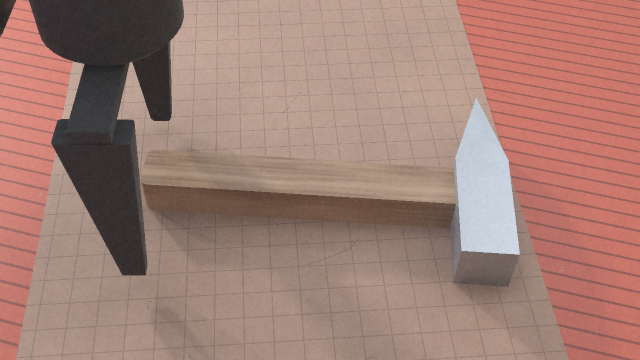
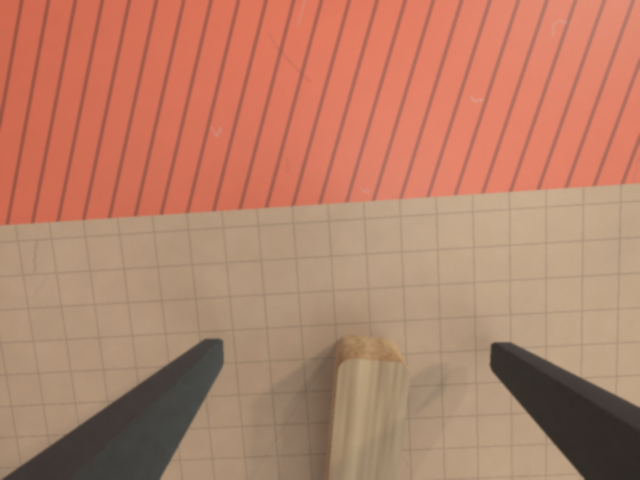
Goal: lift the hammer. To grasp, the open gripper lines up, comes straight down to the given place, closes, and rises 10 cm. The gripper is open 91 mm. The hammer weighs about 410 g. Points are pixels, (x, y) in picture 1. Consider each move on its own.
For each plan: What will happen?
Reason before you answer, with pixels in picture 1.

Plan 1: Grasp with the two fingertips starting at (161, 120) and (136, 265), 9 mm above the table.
Way in: clear.
The fingers overlap it by 10 mm from their tips.
Width at the pads: 21 mm
Once gripped, the pads press on it head-on.
Weight: about 410 g
Center of mass: (462, 199), 151 mm horizontally from the middle of where it's gripped
That's more twist than the pads can resist.
Answer: It swings in the fingers, since they grip too far from its center of mass.

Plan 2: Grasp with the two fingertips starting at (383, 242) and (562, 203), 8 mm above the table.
Way in: clear.
The fingers overlap it by 17 mm from their tips.
Width at the pads: 30 mm
Once gripped, the pads press on it about 15° from head-on.
Weight: about 410 g
Center of mass: (462, 199), 11 mm horizontally from the middle of where it's gripped
The pads can hold that.
Answer: It's held firmly, and lifts cleanly.
